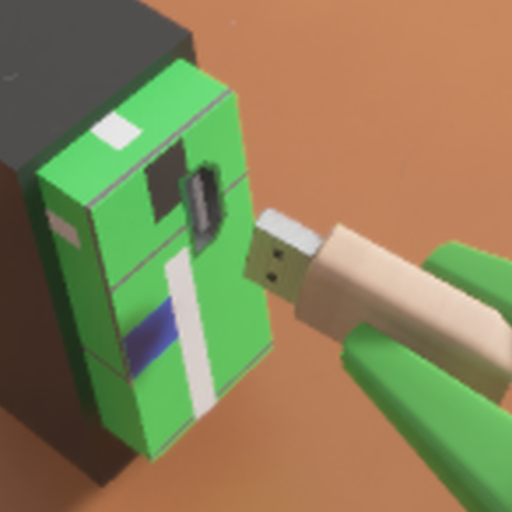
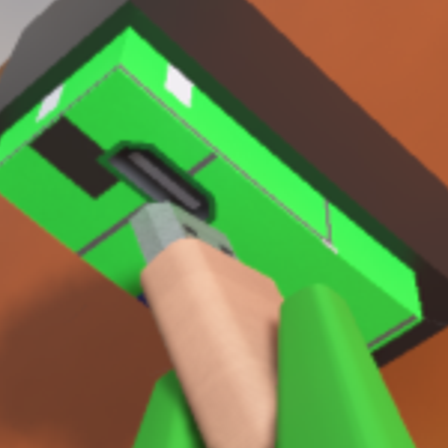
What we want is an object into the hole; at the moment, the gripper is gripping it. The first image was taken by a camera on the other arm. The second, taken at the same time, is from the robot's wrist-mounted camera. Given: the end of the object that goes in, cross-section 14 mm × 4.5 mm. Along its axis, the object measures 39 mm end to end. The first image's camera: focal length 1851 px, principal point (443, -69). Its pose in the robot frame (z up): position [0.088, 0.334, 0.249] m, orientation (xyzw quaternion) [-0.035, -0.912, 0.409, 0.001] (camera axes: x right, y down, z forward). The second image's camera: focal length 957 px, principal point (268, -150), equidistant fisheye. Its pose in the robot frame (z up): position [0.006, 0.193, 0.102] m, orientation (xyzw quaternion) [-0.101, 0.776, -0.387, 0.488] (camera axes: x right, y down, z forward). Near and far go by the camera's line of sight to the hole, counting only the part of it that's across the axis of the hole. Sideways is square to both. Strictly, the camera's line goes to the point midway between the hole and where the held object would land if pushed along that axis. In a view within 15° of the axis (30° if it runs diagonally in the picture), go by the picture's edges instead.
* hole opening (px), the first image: (204, 205)
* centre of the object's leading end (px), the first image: (255, 237)
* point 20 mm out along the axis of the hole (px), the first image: (315, 278)
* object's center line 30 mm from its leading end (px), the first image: (452, 347)
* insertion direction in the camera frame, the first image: [-0.77, -0.41, 0.49]
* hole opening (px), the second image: (164, 185)
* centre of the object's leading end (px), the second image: (184, 230)
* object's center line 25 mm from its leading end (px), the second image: (258, 386)
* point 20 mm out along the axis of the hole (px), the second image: (148, 296)
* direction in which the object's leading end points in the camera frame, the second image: [-0.35, -0.32, 0.88]
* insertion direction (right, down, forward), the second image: [-0.01, -0.30, 0.95]
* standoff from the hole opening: 7.6 mm
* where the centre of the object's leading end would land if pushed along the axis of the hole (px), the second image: (188, 191)
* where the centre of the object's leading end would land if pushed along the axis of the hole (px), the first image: (215, 210)

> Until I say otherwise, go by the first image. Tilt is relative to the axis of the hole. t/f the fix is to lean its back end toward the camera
true

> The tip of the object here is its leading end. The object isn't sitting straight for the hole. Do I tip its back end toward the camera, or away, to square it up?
Toward

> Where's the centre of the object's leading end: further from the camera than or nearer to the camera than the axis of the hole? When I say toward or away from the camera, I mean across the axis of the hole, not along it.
further
